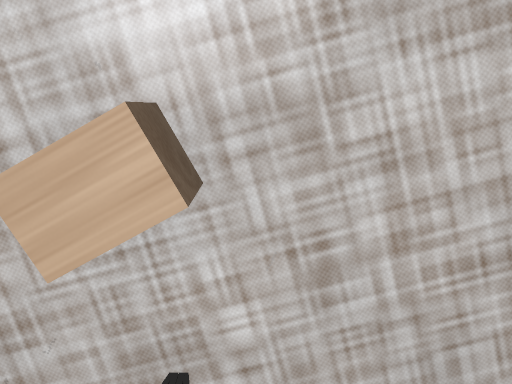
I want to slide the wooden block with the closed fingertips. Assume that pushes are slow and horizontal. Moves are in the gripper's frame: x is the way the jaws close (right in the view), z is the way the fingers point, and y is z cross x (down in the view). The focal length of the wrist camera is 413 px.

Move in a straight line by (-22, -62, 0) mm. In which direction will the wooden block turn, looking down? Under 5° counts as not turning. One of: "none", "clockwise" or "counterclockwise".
clockwise
